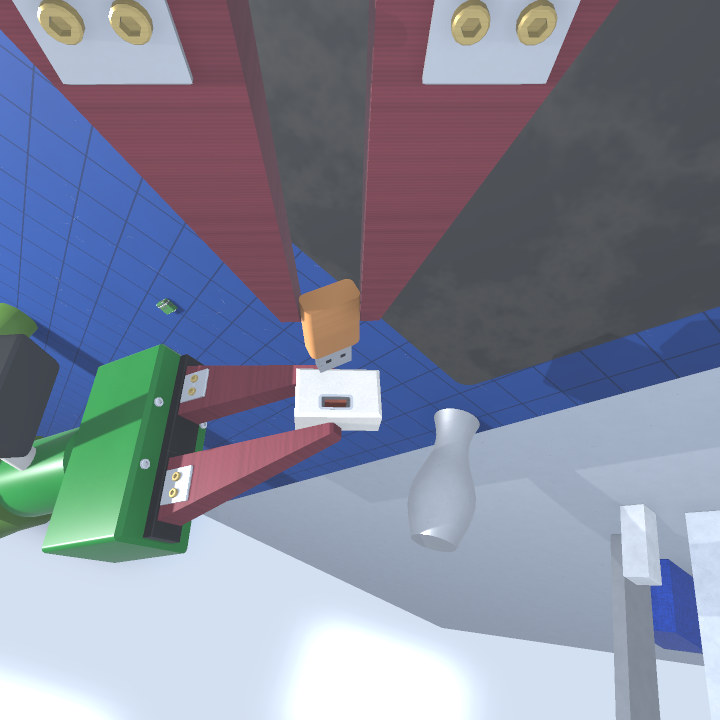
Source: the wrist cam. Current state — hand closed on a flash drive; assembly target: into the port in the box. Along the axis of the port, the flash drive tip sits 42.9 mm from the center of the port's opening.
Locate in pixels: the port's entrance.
(335, 401)
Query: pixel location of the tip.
(333, 362)
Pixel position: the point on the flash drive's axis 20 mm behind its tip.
(331, 328)
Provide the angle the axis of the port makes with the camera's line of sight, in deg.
27
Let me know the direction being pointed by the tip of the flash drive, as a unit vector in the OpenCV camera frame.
[-0.02, 0.53, 0.85]
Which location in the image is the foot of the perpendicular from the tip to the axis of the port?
(341, 347)
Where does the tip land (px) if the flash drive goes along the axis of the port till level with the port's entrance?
(329, 414)
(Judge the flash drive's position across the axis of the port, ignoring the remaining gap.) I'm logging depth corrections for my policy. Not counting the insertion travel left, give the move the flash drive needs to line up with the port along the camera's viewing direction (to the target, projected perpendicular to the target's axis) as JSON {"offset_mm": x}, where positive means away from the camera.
{"offset_mm": 6}
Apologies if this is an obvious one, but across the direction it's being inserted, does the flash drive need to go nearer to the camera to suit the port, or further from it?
further
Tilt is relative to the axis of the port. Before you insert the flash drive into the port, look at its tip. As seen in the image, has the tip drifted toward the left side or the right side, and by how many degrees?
The right side, 4 degrees
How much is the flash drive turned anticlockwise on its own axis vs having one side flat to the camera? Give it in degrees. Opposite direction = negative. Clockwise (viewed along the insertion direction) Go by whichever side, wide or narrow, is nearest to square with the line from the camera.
22
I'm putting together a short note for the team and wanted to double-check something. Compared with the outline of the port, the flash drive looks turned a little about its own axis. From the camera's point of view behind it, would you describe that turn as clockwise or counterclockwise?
Counterclockwise
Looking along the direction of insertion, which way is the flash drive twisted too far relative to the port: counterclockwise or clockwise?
counterclockwise
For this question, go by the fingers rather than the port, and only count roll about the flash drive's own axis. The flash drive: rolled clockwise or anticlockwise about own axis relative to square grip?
Anticlockwise
